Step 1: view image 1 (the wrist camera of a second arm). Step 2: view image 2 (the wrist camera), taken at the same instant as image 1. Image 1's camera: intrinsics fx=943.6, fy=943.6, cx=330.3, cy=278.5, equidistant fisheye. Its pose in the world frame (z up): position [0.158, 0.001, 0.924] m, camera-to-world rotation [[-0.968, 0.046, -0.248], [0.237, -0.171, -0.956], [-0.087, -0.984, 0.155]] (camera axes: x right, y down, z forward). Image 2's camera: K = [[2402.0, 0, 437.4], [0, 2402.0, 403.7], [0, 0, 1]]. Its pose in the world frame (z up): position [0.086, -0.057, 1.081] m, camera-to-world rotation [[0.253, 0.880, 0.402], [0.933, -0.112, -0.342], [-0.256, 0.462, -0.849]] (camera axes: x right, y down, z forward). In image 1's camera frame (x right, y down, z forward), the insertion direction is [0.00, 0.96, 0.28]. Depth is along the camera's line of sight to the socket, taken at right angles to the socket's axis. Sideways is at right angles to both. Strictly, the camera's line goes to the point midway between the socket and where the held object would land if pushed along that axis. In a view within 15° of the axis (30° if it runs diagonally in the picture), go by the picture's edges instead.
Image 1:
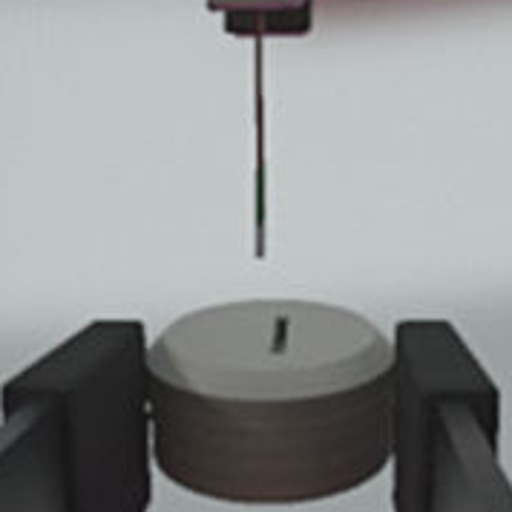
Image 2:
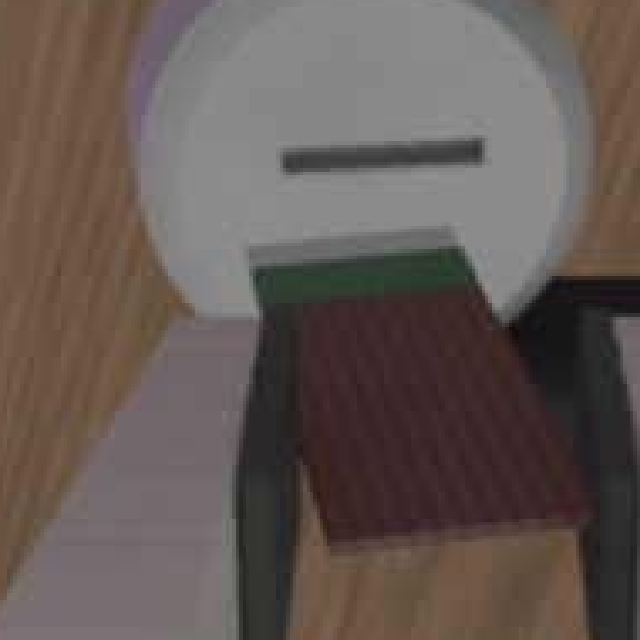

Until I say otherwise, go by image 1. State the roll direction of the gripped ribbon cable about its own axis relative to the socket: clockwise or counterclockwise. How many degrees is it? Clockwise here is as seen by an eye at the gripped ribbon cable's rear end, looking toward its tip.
counterclockwise, 3 deg
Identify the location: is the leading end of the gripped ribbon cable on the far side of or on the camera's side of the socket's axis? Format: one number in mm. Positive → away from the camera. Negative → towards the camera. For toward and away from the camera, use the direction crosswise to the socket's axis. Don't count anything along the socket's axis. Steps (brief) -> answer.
Image 1: tip at (261,245), socket at (280,332)
Image 2: tip at (348,244), socket at (384,157)
Let g be the gap along the axis, d the offset away from image 1's camera, and s the offset to the right in image 1
s ≈ -2.2 mm
In image 1 it looks 10.9 mm out along the axis: 0.94 g + 0.34 d = 10.9
In image 2 it looks -4.7 mm across the axis (right is positive): -0.92 d + 0.39 s = -4.7
Solving: g = 10.1 mm, d = 4.2 mm
Answer: 4.2
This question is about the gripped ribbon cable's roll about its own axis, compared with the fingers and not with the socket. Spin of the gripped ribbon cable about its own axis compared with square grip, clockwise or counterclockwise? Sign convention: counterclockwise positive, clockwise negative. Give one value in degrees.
3
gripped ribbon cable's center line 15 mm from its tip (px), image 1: (259,127)
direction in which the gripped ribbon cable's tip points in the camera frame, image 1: [0.00, 0.96, 0.27]
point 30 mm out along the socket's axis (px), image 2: (470,315)
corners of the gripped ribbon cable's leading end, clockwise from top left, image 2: (244,246), (450,225), (450,242), (246,263)
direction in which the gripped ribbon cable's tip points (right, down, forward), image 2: [-0.17, -0.39, 0.91]
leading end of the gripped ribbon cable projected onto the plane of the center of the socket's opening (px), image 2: (326,195)
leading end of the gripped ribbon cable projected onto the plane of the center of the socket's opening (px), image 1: (263,322)
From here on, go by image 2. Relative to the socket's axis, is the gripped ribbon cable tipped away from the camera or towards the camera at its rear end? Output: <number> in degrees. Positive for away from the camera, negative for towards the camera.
0
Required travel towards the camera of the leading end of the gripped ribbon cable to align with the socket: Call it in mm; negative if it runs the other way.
0.6
